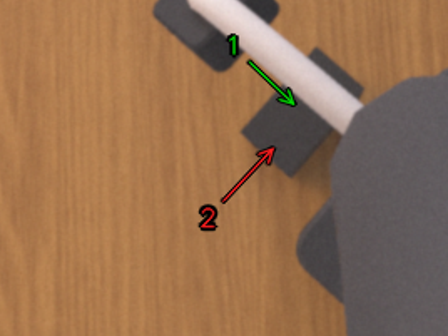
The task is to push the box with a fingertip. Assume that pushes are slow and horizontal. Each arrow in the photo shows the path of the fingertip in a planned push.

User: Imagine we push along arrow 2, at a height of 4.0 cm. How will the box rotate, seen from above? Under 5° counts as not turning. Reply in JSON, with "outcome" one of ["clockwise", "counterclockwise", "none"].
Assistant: {"outcome": "none"}
